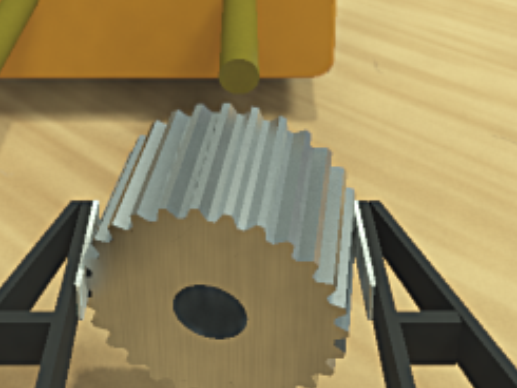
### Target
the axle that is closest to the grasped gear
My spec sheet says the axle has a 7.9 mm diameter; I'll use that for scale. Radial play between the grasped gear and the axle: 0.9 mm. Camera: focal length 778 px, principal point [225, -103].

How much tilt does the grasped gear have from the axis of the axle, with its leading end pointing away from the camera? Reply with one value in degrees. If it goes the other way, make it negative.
-6
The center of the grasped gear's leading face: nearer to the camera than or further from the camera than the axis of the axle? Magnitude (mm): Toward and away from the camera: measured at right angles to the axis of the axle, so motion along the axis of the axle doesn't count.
1.9 mm nearer
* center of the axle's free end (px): [239, 76]
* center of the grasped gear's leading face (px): [238, 198]
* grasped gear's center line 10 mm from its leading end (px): [224, 252]
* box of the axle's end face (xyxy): [218, 58, 259, 94]
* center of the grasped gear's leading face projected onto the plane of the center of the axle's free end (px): [239, 68]
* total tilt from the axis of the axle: 12°
